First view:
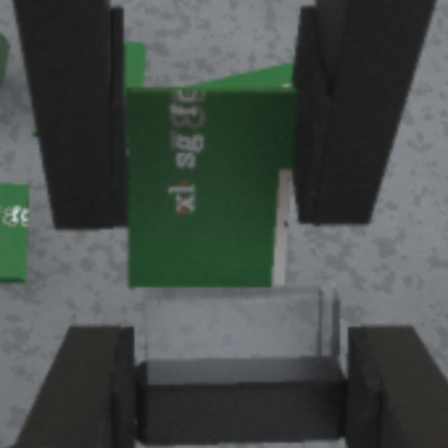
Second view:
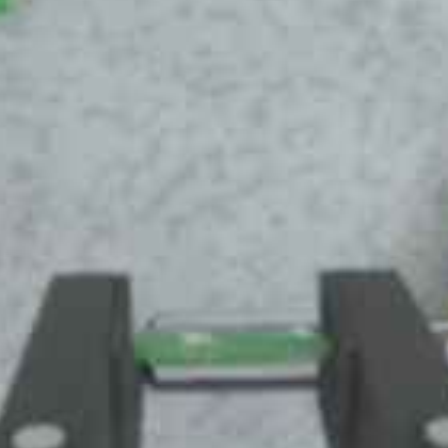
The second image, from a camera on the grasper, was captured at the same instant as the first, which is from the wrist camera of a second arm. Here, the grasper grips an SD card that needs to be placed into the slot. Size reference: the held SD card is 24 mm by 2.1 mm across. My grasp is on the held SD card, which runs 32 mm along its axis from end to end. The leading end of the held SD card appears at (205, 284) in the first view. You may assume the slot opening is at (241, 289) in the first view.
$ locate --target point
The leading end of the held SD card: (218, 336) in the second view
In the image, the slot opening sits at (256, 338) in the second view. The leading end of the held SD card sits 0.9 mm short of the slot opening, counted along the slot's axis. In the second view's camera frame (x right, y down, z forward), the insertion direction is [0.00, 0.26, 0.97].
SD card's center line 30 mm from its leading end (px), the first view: (212, 102)
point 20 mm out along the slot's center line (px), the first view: (242, 164)
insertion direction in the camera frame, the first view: [0.00, 0.95, 0.31]
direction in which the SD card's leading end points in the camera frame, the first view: [-0.03, 0.88, 0.48]
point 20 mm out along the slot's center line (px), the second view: (264, 318)
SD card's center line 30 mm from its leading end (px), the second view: (229, 348)
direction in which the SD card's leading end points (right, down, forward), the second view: [-0.02, 0.08, 1.00]
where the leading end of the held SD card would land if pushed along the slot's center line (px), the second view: (218, 336)
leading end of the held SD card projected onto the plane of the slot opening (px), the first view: (205, 289)
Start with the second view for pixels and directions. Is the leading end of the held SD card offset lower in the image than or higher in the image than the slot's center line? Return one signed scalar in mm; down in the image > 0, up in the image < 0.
0
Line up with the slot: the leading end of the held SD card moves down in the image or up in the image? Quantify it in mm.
0 mm
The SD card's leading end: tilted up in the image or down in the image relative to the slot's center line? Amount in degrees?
up, 11 degrees
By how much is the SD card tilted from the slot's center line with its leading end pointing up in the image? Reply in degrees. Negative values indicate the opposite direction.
+11
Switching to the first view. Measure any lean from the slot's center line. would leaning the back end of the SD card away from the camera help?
yes
